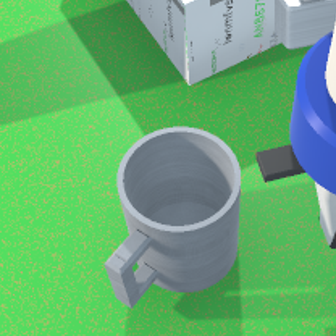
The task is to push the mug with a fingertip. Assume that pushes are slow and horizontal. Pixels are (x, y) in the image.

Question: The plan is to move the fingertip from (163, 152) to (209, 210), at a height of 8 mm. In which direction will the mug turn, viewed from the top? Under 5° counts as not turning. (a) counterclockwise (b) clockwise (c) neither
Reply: b
